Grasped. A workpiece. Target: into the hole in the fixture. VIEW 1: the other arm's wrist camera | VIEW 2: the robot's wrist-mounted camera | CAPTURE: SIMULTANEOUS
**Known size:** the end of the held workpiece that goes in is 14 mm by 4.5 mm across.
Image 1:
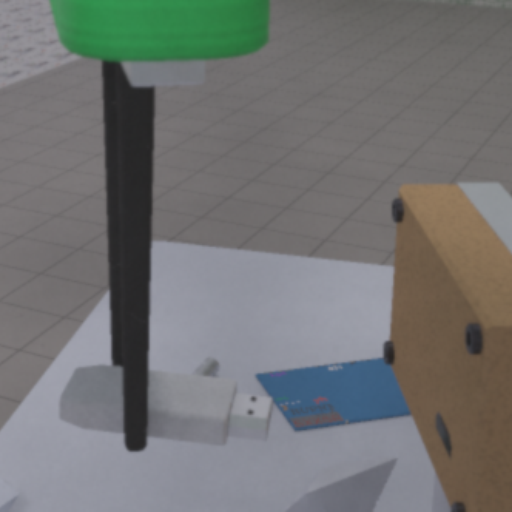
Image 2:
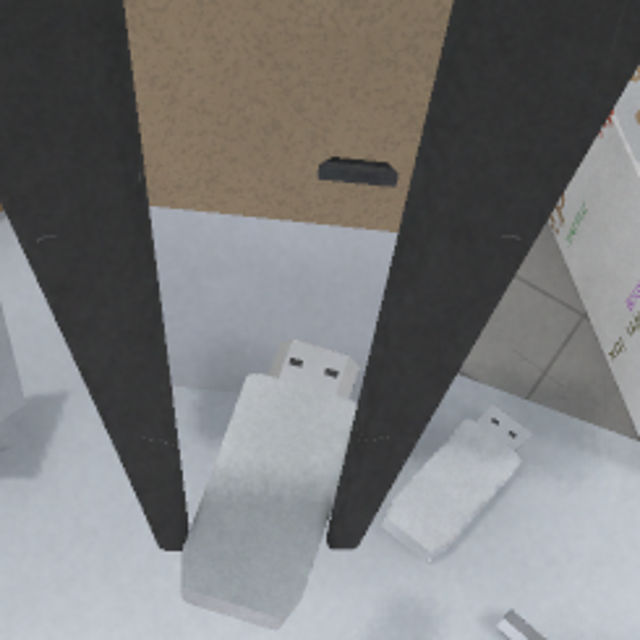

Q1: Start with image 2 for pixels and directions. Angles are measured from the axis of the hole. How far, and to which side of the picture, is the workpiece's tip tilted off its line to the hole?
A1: 11.4° to the right
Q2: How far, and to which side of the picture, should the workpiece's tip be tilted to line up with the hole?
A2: 11.4° to the left
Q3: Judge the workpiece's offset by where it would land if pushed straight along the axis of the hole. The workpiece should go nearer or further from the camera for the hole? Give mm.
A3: Further, 2.2 mm.
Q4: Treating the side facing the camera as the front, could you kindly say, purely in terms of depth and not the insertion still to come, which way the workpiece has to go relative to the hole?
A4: Toward the back
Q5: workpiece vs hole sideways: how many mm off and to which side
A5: 3.2 mm, left
